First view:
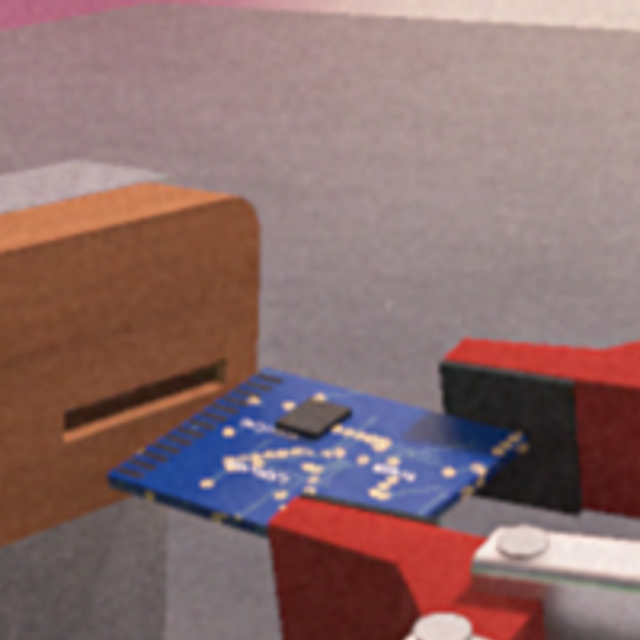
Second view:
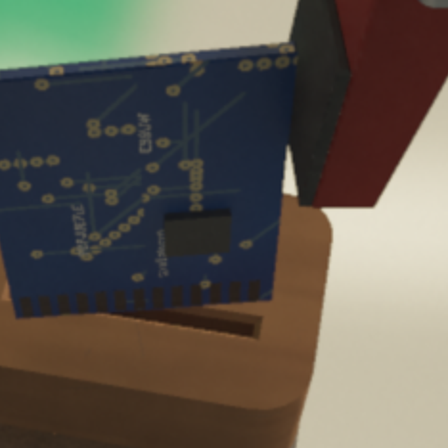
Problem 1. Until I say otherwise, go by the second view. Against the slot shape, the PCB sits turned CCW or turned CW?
CCW

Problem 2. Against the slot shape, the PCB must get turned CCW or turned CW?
CW

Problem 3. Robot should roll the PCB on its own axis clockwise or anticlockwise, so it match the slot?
clockwise

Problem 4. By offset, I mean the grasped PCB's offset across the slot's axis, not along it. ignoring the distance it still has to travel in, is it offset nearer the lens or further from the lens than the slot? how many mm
nearer the lens, 2.8 mm

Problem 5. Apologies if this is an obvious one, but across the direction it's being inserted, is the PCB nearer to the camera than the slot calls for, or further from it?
nearer

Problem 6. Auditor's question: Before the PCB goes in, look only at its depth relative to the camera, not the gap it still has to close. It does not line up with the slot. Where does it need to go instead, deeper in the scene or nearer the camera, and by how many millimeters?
Deeper in the scene, 2.8 mm

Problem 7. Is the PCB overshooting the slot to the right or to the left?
right

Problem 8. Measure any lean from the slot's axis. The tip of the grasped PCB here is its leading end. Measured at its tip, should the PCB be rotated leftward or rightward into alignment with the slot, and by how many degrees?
Leftward, 3°

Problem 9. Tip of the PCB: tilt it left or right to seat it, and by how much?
Left by 3°
